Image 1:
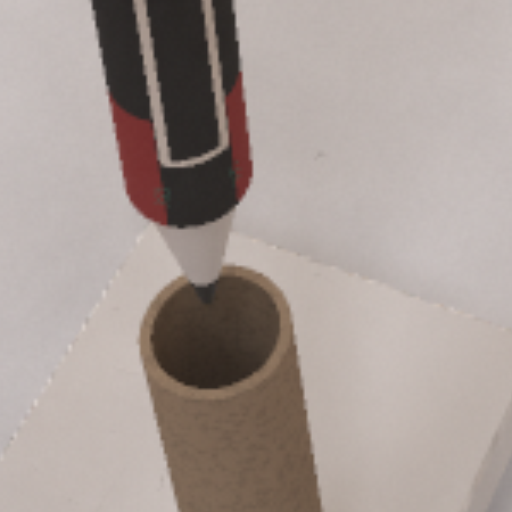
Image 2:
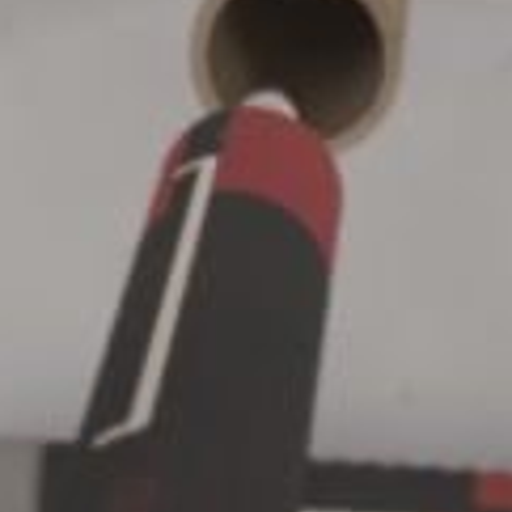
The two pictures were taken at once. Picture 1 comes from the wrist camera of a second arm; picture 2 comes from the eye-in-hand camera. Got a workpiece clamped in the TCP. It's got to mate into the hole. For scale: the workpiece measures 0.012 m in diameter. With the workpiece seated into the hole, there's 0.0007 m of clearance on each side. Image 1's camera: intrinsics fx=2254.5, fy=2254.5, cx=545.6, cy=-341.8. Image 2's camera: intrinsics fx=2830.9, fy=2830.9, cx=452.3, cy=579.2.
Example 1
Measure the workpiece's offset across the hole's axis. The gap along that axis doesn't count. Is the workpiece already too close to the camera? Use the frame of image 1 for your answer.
Yes
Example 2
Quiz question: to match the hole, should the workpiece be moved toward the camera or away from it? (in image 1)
Away from it
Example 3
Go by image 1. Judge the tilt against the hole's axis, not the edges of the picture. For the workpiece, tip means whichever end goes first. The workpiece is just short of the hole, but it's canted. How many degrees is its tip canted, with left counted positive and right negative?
+2°
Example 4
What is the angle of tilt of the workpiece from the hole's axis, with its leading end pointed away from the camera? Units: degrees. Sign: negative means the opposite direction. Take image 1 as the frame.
1
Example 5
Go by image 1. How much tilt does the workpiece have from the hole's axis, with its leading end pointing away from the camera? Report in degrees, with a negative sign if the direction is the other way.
1
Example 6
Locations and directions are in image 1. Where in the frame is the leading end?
[207, 299]
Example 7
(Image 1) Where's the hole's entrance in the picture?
[215, 330]
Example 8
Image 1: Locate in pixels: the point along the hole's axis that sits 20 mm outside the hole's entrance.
[193, 218]
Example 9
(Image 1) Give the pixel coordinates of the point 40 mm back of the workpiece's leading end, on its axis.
[171, 54]
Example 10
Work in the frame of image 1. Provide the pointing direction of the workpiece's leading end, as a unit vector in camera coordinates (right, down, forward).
[-0.02, 0.74, 0.67]
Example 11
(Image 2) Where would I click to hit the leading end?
[273, 94]
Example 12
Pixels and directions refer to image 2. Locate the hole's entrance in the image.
[295, 58]
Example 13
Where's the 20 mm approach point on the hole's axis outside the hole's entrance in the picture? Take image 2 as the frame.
[277, 134]
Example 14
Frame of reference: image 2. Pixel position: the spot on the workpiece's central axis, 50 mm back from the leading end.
[213, 361]
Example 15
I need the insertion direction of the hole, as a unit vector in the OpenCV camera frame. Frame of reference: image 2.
[0.01, -0.42, 0.91]
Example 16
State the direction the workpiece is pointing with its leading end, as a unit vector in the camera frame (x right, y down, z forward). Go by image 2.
[0.01, -0.45, 0.89]
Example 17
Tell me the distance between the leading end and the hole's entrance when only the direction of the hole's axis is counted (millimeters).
8 mm
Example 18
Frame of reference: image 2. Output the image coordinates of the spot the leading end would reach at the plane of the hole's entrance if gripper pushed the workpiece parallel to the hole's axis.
[280, 66]
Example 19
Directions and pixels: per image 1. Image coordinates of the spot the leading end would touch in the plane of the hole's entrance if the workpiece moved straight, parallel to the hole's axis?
[215, 341]
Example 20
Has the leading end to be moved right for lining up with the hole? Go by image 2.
Yes
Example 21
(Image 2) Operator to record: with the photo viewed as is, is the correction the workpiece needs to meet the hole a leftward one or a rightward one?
Rightward
